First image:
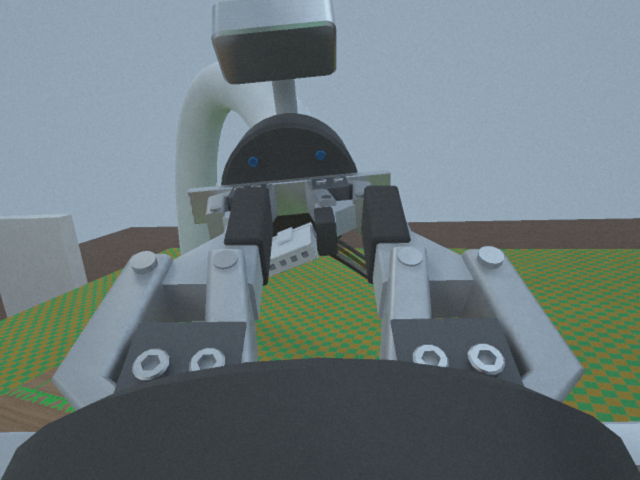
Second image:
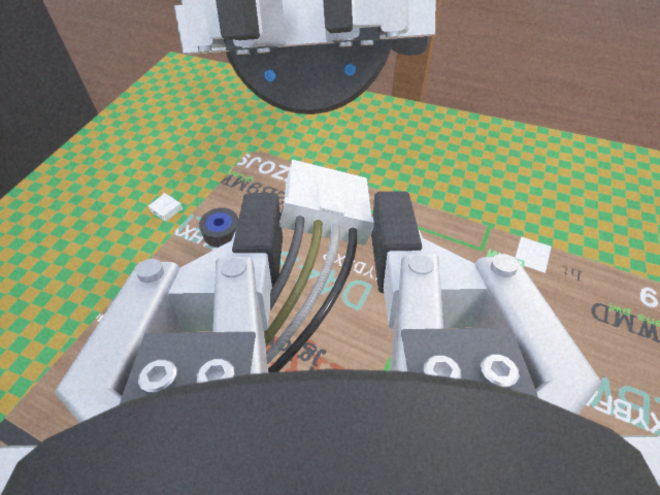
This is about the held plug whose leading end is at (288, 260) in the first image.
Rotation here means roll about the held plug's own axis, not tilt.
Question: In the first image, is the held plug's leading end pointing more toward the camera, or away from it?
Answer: toward
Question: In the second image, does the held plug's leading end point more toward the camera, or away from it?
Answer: away
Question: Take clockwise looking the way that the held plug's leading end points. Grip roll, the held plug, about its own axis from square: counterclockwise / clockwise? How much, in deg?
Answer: 17.1° clockwise
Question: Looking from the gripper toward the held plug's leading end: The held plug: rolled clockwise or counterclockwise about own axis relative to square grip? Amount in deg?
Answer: 17.1° clockwise
